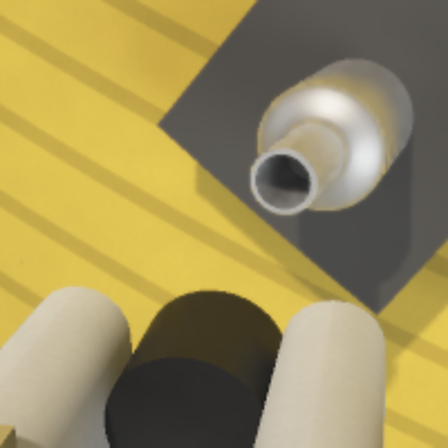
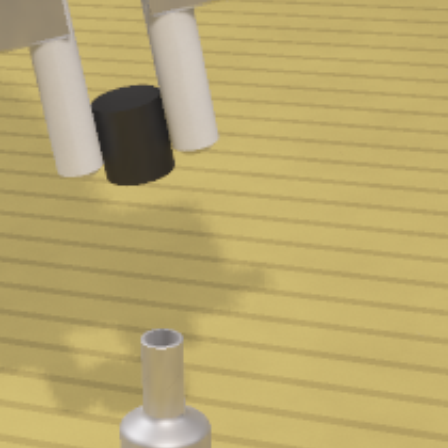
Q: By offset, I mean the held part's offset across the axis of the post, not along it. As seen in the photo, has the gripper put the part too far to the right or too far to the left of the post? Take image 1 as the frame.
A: It has put it too far to the right.

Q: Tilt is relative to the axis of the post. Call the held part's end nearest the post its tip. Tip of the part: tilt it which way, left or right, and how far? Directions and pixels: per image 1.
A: 9° to the right

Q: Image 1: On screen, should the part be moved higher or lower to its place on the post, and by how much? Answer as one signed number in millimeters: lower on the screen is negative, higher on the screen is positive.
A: +11.1 mm

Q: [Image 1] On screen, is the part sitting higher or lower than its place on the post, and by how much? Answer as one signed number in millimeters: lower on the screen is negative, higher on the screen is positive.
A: -11.1 mm
